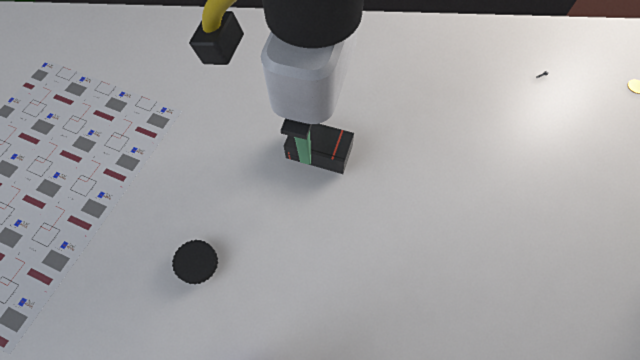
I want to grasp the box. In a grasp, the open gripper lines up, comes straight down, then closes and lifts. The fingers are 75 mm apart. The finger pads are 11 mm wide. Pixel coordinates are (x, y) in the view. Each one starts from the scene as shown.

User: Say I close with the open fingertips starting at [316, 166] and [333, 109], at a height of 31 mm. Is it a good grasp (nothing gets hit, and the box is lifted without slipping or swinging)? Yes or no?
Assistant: No

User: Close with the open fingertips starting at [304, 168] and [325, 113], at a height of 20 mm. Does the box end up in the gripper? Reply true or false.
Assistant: true

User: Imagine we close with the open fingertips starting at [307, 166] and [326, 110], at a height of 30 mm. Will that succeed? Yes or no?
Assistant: No

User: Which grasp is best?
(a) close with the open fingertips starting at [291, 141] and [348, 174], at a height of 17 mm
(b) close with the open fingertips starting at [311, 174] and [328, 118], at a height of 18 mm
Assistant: (b)

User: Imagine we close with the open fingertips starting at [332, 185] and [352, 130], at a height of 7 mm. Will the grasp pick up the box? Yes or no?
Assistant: Yes

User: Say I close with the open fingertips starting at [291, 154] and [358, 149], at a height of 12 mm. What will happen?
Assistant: A finger hits the box on the way in.

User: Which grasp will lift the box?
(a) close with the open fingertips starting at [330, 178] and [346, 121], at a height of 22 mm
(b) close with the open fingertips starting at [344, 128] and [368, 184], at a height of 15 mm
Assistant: (a)
